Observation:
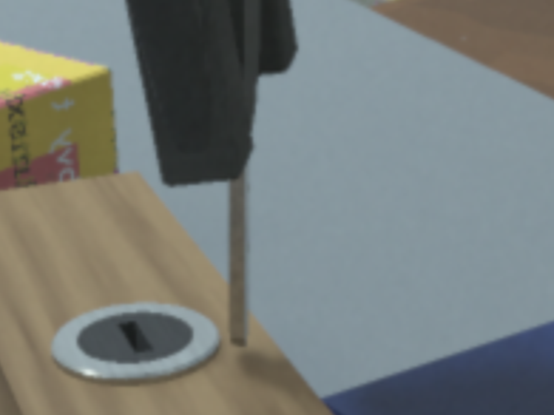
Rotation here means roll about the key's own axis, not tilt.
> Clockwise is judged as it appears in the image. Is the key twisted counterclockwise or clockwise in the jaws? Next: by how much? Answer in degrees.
counterclockwise, 4.9°
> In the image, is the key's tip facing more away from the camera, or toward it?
away
